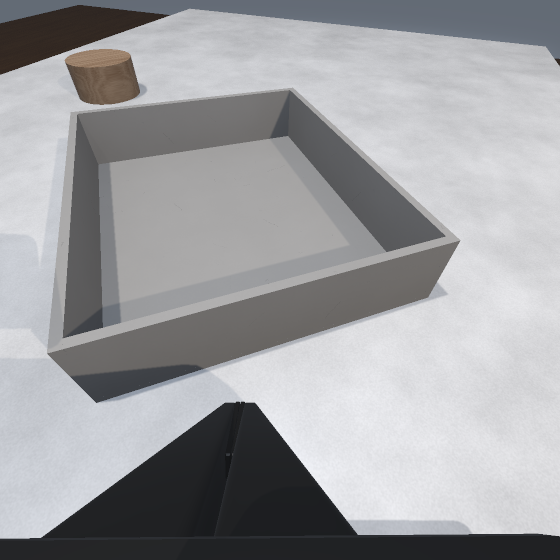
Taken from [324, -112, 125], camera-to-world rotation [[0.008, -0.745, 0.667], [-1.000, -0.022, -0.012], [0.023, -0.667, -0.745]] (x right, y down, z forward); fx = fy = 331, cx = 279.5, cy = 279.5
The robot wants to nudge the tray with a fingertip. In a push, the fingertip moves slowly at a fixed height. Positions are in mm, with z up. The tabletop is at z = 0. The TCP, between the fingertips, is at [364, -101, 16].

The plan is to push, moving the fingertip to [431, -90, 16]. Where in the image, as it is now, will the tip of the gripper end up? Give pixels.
[228, 263]

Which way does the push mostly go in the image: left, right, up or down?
up

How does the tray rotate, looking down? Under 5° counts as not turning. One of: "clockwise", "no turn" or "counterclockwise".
no turn
